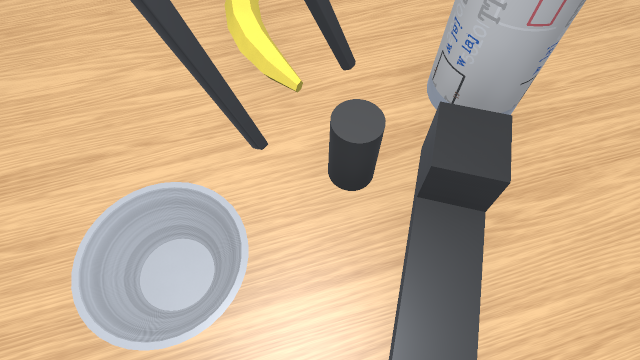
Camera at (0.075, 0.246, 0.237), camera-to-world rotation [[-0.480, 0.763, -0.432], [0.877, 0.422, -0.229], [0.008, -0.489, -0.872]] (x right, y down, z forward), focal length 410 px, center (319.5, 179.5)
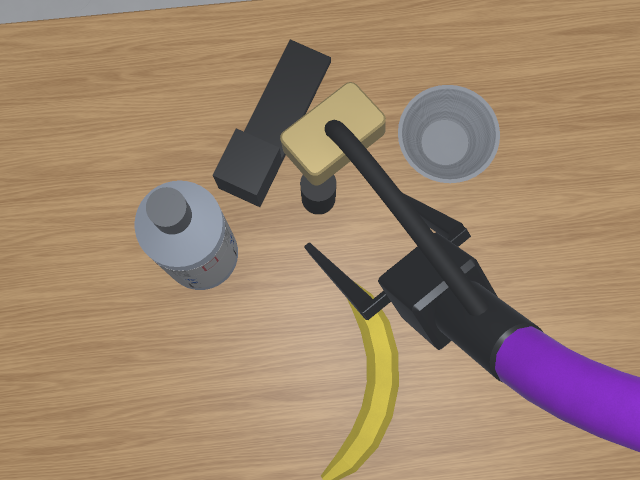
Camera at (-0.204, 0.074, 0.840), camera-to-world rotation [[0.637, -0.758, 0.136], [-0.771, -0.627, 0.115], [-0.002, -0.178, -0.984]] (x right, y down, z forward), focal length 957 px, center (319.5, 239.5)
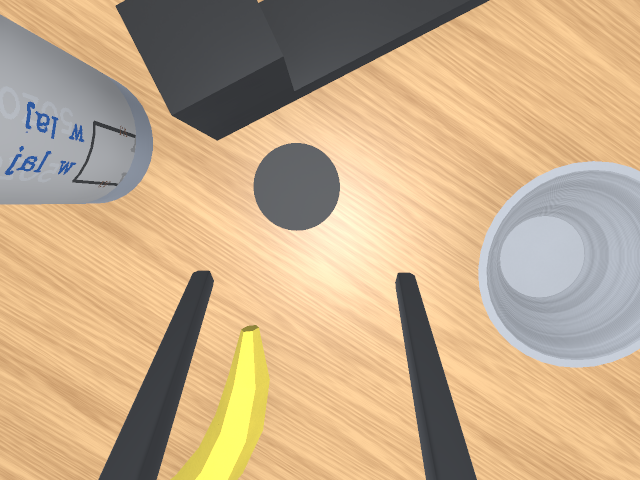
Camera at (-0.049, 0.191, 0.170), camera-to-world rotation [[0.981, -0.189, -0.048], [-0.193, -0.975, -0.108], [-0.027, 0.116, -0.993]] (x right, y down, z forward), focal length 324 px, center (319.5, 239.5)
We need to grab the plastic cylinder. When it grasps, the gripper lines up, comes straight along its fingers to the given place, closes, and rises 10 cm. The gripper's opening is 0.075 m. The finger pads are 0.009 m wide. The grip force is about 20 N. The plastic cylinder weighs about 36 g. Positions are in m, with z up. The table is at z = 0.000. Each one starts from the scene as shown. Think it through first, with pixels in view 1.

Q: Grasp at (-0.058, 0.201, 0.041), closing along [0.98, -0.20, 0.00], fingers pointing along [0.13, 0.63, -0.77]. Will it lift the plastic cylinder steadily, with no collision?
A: Open fingertips: (317, 181) and (396, 100)
Their height above the table: 0.041 m
Way in: clear.
The fingers overlap it by 0.022 m from their tips.
Width at the pads: 0.030 m
Once gripped, the pads press on it head-on.
Weight: about 36 g
Center of mass: (354, 148)
The pads can hold that.
Answer: Yes

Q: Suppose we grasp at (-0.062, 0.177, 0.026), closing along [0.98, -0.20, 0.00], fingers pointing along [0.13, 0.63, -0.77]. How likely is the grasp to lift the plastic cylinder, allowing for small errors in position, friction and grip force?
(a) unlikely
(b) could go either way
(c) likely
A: Open fingertips: (284, 171) and (361, 97)
Their height above the table: 0.026 m
Way in: clear.
Between the pads: nothing. They close 0.004 m to the side of it.
Answer: a

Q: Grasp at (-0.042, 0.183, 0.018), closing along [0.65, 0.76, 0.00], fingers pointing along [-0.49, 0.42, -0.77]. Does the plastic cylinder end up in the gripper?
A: Open fingertips: (298, 120) and (341, 217)
Their height above the table: 0.018 m
Way in: clear.
Between the pads: nothing. They close 0.005 m to the side of it.
Answer: No

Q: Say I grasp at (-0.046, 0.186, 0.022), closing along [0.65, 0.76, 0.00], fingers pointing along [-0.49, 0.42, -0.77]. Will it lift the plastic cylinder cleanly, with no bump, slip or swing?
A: Open fingertips: (305, 114) and (350, 211)
Their height above the table: 0.022 m
Way in: clear.
The fingers overlap it by 0.002 m from their tips.
They only catch its edge, so the first finger pushes it aside.
Answer: No.
